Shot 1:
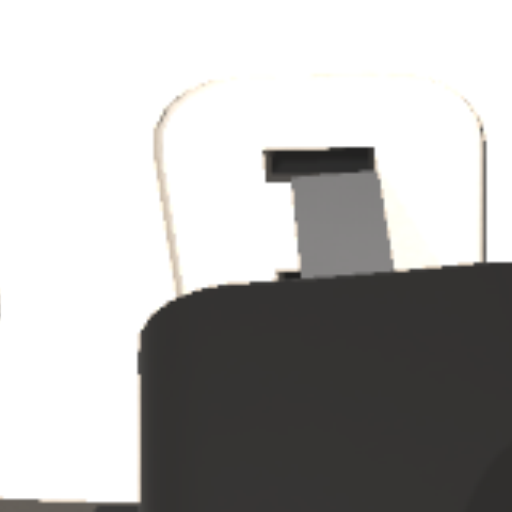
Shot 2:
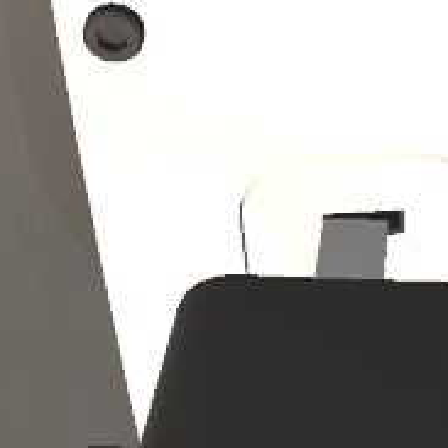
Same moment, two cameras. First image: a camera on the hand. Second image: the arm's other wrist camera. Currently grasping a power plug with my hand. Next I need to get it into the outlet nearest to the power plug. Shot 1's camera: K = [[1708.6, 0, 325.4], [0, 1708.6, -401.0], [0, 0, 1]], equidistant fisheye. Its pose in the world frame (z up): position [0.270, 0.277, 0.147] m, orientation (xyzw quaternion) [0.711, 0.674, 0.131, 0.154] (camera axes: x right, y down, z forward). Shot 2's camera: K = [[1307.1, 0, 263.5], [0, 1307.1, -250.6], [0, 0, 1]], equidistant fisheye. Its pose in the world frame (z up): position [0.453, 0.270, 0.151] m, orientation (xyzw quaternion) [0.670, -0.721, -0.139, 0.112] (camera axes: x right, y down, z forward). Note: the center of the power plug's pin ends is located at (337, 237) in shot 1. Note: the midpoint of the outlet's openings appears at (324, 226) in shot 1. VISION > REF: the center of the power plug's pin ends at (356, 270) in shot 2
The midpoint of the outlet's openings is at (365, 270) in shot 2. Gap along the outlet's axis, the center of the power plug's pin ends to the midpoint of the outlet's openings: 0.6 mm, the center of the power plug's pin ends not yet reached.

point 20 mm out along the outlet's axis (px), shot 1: (318, 431)
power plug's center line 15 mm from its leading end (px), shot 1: (356, 390)
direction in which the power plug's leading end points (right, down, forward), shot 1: [-0.08, -0.41, 0.91]
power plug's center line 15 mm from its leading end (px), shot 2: (344, 377)
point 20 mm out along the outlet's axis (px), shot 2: (373, 419)
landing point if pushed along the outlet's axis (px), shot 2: (356, 266)
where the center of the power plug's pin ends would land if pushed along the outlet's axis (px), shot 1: (337, 232)
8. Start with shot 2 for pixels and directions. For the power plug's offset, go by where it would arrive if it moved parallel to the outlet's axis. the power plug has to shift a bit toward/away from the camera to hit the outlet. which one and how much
away, 0.6 mm
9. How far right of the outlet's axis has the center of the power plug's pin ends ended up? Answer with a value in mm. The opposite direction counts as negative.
-0.9
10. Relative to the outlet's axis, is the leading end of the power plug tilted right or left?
right
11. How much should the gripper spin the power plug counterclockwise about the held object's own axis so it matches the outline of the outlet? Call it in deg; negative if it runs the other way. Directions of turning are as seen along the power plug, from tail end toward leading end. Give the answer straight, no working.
1.4
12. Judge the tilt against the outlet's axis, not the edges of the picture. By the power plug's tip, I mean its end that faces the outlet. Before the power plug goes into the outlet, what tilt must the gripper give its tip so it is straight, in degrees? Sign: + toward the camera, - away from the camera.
+1.7°
